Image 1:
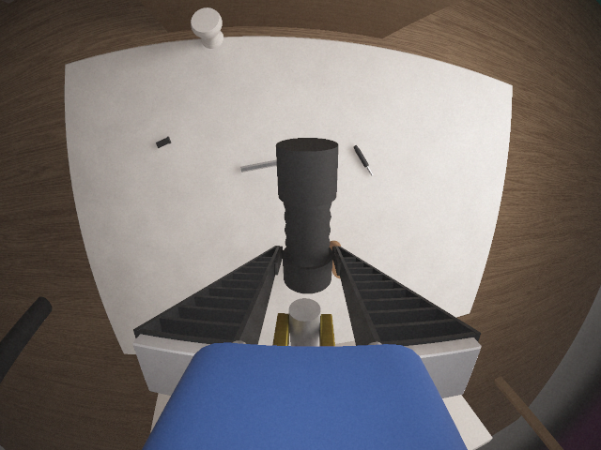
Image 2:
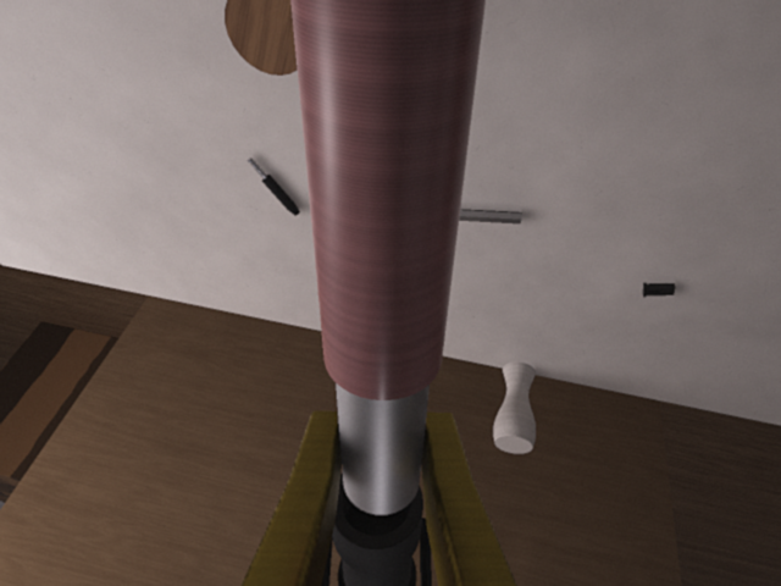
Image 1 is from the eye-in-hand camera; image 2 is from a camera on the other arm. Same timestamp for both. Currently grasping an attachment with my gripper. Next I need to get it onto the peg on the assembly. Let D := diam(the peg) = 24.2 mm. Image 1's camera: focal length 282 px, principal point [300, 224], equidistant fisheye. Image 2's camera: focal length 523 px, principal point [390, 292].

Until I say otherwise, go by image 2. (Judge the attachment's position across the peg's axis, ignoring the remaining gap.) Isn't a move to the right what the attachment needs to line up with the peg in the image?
Yes

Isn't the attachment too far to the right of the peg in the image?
No

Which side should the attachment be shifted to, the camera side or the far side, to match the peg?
The camera side, 6.3 mm.

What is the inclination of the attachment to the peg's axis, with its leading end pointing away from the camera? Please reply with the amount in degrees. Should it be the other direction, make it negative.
0
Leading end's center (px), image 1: [307, 278]
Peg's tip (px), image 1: [304, 309]
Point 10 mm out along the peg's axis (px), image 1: [304, 300]
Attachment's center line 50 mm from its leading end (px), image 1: [307, 215]
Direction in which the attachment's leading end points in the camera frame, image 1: [0.01, 0.87, 0.49]
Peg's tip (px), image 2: [381, 477]
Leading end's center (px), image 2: [376, 500]
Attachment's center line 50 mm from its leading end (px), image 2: [377, 560]
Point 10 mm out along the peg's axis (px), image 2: [381, 494]
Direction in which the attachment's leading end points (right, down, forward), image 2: [0.01, -0.76, -0.65]
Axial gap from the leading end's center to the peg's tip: 26.1 mm
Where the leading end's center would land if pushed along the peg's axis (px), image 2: [376, 460]
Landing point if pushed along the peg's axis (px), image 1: [307, 303]
